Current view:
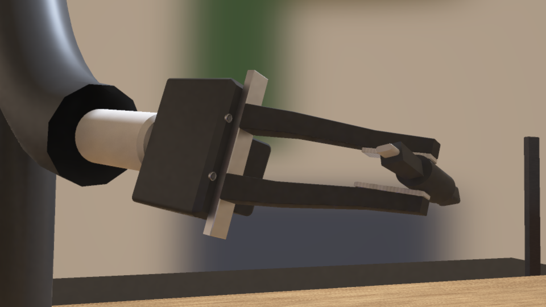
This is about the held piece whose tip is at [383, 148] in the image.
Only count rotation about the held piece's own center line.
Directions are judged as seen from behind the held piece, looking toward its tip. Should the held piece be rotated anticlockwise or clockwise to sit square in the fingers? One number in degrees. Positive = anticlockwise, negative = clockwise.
+19
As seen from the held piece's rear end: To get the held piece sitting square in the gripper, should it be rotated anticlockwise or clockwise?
Anticlockwise
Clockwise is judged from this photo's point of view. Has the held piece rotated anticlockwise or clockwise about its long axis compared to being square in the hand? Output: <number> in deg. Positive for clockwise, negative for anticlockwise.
-19
